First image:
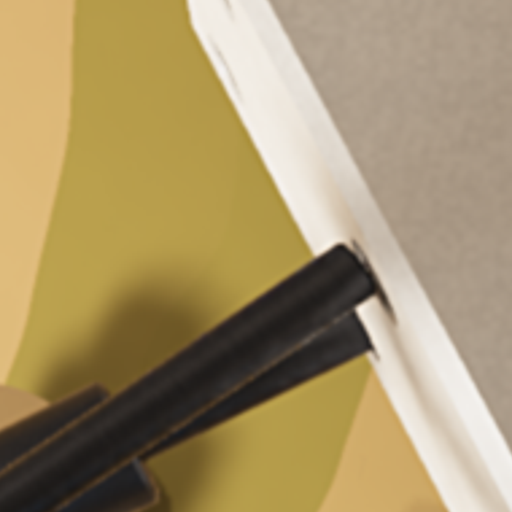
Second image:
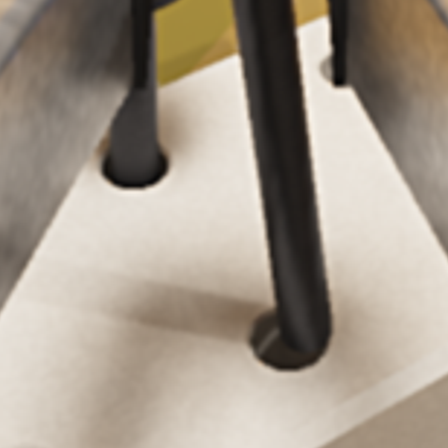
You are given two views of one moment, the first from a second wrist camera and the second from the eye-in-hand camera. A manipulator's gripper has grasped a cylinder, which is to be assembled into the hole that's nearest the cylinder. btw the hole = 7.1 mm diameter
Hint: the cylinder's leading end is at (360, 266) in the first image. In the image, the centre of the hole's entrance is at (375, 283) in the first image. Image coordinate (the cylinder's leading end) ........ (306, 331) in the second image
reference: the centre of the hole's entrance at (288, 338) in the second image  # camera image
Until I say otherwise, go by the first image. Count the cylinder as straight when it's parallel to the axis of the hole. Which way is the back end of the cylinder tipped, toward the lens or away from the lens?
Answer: Toward the lens
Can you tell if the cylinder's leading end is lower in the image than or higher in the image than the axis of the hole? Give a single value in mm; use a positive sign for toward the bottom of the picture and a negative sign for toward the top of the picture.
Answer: -1.7
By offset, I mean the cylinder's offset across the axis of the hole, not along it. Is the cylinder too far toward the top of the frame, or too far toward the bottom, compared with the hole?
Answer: Too far toward the top
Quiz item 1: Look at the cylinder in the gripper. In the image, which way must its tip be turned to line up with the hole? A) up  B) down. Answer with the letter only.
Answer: B
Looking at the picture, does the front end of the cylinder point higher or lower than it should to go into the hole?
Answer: higher
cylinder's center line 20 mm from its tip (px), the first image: (144, 412)
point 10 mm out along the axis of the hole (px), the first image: (257, 342)
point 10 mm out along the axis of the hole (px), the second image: (289, 258)
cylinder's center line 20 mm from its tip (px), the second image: (286, 182)
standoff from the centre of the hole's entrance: 0.5 mm
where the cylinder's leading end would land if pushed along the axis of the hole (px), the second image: (306, 335)
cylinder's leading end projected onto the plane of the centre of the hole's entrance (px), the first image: (365, 263)
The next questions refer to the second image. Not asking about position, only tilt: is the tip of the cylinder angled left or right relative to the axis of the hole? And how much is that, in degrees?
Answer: 6° right
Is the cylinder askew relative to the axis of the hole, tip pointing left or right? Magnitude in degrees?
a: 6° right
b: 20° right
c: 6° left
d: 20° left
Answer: a
